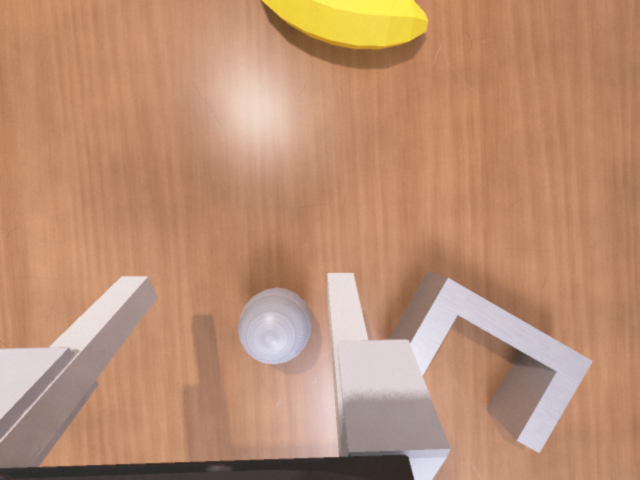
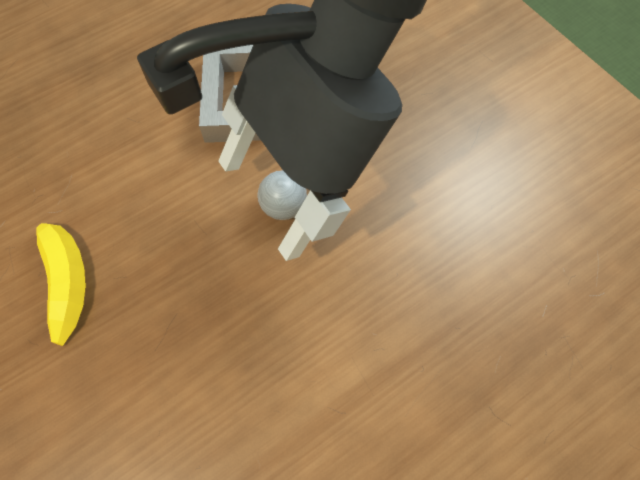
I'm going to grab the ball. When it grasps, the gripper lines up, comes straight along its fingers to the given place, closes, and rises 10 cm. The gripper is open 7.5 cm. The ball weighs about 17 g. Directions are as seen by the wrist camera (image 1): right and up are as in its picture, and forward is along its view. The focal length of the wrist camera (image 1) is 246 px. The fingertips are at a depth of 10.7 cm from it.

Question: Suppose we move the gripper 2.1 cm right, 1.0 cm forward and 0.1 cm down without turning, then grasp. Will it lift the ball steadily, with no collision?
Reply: No

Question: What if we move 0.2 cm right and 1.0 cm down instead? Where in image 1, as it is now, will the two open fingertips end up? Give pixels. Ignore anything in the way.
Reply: [159, 310] and [332, 306]

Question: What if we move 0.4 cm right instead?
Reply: [163, 286] and [336, 283]

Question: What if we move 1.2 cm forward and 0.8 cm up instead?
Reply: [170, 265] and [325, 263]

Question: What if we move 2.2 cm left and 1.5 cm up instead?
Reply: [102, 251] and [276, 249]

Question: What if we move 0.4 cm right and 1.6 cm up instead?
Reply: [162, 249] and [335, 246]

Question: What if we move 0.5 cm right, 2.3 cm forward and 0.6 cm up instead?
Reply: [192, 267] and [334, 264]

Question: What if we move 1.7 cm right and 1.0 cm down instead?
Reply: [193, 310] and [366, 307]
